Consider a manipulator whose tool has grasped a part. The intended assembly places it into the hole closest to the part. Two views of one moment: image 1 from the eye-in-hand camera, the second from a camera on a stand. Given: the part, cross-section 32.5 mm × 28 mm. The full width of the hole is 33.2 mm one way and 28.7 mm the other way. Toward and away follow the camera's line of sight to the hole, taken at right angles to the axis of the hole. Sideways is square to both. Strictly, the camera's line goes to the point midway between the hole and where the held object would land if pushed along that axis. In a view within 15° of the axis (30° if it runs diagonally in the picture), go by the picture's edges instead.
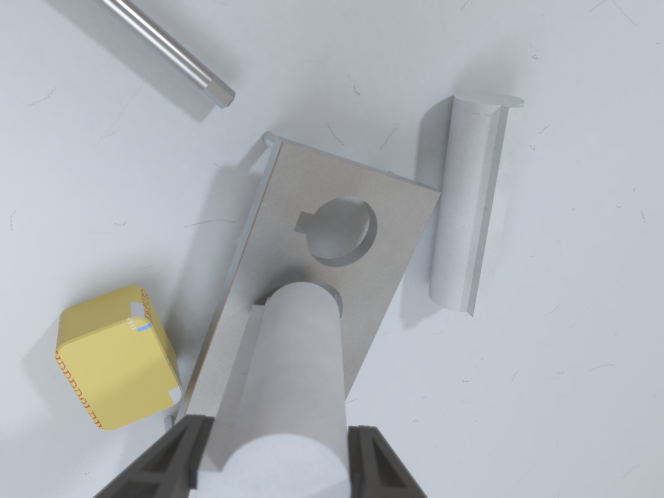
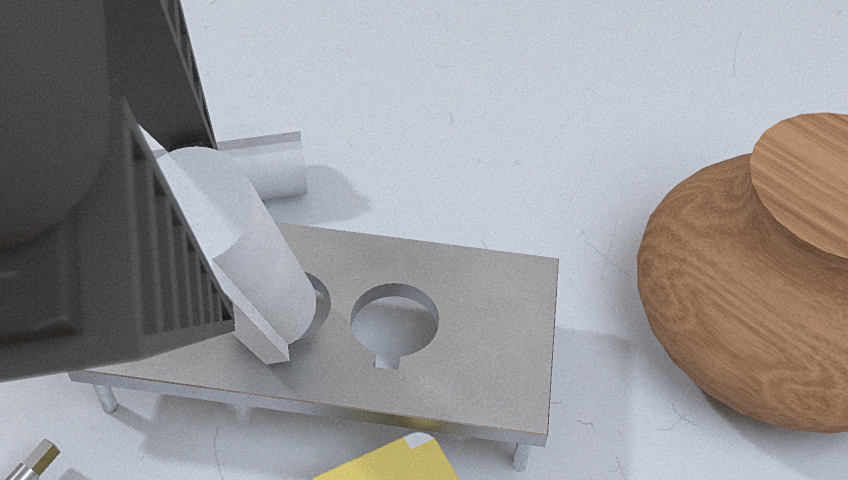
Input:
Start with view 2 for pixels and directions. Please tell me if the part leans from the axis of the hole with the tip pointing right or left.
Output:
right
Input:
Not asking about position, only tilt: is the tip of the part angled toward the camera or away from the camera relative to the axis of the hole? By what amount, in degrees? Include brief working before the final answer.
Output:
Tip at (271, 304)
50 mm back along its center line: (234, 259)
If it were straight, that would be at (256, 199)
The difference has a component of 48.0 px toward the camera
At about 2.84 px/mm, that's 48.0 / 2.84 = 16.9 mm
Its back end leans asin(16.9 / 50) = 20° that way, so its tip points away from the camera
Final answer: 20 degrees away
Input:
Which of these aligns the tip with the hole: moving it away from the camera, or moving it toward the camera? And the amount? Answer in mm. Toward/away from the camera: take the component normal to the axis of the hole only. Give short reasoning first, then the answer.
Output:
View 2: tip at (271, 304), hole at (286, 304)
View 1: tip at (302, 317), hole at (308, 313)
Let g be the gap along the axis, d the offset away from view 2's camera, and s the offset to the right in view 2
s ≈ -4.7 mm
In view 2 it looks 0.5 mm out along the axis: 0.58 g + 0.81 d + 0.01 s = 0.5
In view 1 it looks -2.8 mm across the axis (right is positive): 0.88 d - 0.48 s = -2.8
Solving: g = 9.0 mm, d = -5.7 mm
Final answer: 5.7 mm away
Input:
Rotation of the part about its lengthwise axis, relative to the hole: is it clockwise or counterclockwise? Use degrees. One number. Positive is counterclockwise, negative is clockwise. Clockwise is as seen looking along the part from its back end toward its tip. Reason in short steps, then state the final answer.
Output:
Across its tip, its midline runs from (227, 311) to (315, 297)
Matched to the hole, that would run from (228, 299) to (315, 310)
So it's rolled about 16° counterclockwise
Final answer: 16
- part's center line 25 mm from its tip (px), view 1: (299, 347)
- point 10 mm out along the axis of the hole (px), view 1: (317, 327)
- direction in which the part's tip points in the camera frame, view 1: [-0.01, -0.28, 0.96]
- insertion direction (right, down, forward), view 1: [-0.34, -0.42, 0.84]
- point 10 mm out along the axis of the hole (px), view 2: (284, 286)
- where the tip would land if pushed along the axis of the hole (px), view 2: (273, 320)
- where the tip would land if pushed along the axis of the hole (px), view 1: (295, 305)
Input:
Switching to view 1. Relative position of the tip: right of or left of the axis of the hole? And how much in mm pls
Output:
2.9 mm left
